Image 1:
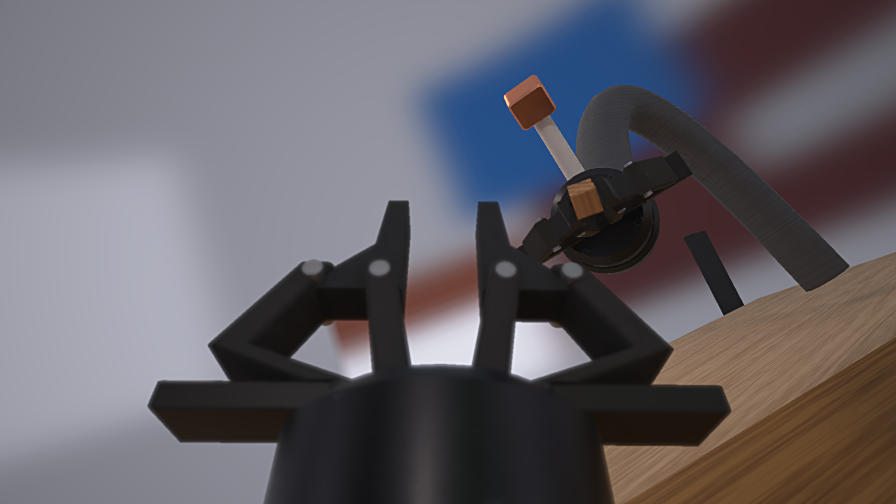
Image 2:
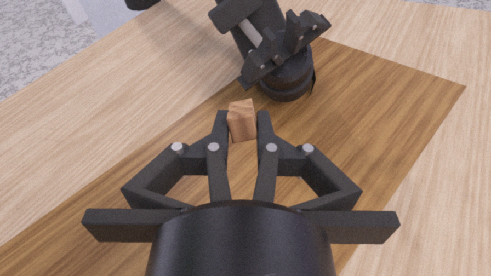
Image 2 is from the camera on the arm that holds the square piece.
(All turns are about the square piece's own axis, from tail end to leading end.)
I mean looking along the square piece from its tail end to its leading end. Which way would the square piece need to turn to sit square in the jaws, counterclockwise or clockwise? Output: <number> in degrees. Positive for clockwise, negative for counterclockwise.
13

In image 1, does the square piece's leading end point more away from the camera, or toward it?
Toward
